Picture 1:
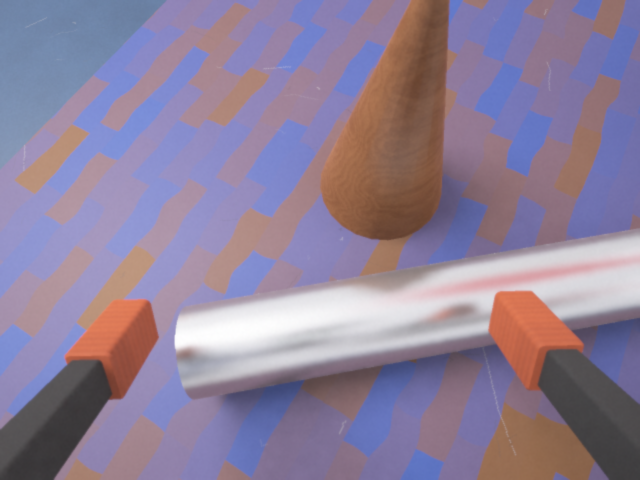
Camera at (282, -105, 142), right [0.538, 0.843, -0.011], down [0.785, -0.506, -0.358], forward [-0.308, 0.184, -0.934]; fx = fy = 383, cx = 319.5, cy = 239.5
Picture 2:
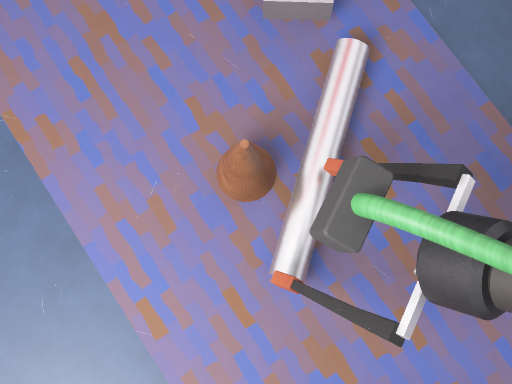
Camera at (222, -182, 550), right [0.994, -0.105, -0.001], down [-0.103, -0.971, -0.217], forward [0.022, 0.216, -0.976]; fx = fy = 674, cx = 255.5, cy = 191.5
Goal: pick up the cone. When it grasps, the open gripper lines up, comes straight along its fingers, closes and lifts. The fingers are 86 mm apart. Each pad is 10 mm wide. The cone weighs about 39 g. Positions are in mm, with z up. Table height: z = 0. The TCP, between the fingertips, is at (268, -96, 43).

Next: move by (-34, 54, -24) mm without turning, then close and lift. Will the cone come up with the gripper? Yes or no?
Yes
